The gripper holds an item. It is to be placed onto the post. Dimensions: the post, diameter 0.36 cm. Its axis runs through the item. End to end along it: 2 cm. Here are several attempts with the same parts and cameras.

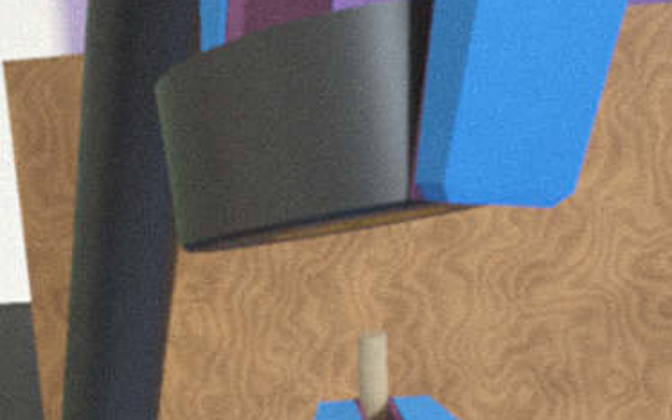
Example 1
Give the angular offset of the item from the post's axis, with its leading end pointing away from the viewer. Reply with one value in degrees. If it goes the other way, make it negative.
-11

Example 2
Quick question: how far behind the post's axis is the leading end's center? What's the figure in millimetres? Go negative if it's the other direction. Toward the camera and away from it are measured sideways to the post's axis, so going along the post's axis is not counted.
+2

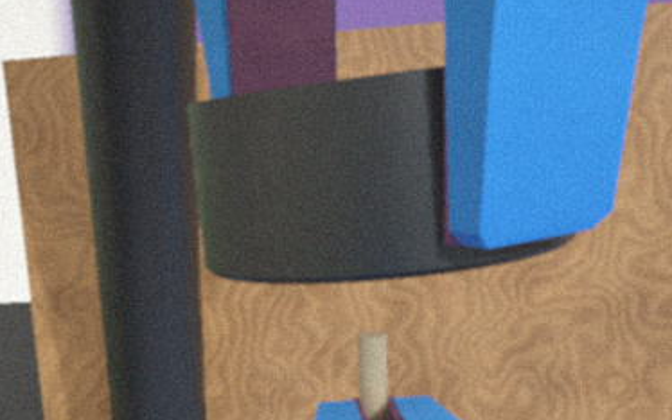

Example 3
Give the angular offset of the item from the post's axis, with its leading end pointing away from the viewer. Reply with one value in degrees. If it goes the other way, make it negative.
-2

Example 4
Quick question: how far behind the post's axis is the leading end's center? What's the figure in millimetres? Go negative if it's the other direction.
+1

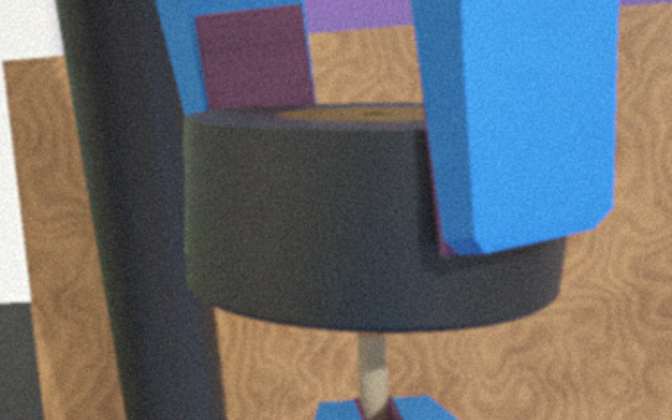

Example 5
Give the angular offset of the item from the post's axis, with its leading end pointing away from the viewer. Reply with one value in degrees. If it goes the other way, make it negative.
+1

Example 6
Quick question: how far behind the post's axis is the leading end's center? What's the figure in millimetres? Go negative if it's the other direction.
-2

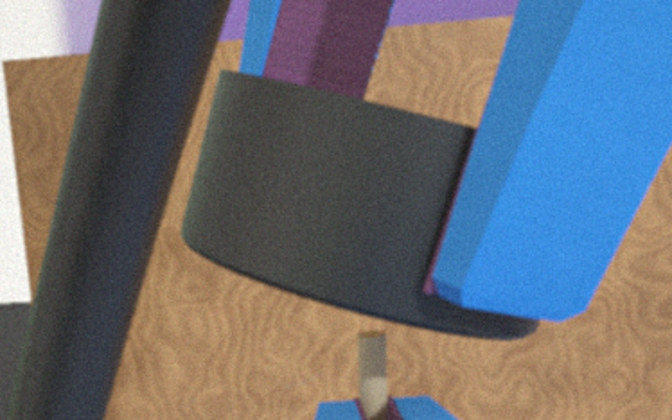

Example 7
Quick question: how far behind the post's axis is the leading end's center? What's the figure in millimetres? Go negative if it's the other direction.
-1

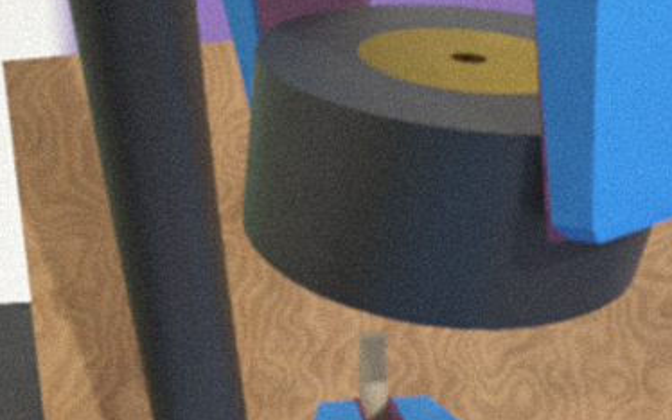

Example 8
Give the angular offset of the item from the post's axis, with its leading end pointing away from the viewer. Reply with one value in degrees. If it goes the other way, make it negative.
+16

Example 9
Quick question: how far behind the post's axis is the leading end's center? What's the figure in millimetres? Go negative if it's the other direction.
-4

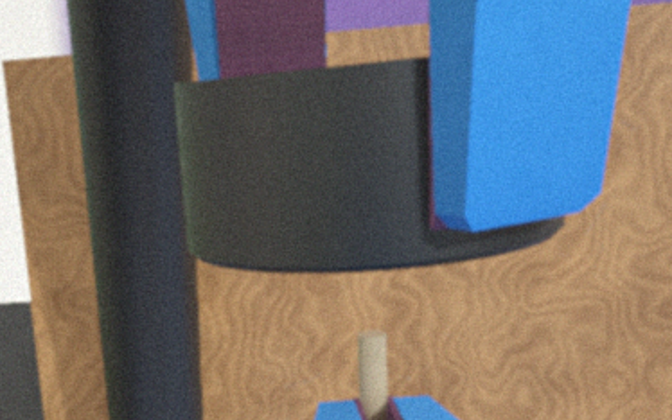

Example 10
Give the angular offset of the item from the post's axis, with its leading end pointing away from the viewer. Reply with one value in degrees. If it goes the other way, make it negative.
0

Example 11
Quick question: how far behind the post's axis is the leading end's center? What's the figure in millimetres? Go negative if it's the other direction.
0

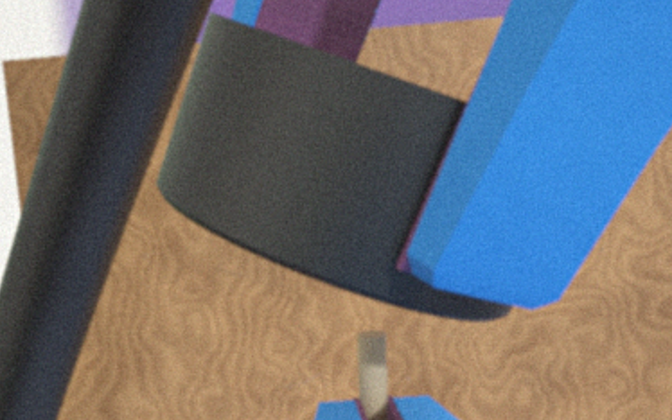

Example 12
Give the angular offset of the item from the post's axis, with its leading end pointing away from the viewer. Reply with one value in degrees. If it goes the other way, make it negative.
0

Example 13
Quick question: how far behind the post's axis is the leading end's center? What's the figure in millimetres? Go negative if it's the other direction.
-4
